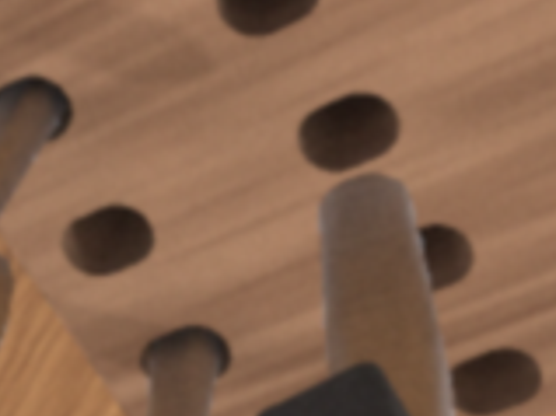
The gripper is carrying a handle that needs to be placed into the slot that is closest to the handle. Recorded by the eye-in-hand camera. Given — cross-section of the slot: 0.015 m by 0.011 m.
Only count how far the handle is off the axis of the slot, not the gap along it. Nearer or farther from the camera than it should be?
nearer
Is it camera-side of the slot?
Yes.
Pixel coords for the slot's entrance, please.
(348, 132)
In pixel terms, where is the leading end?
(362, 190)
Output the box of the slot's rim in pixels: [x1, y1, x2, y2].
[297, 92, 400, 172]
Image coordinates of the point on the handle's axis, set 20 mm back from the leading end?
(375, 284)
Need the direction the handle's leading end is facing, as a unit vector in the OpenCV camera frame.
[0.11, -0.30, 0.95]
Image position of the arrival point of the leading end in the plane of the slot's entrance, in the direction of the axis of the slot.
(353, 122)
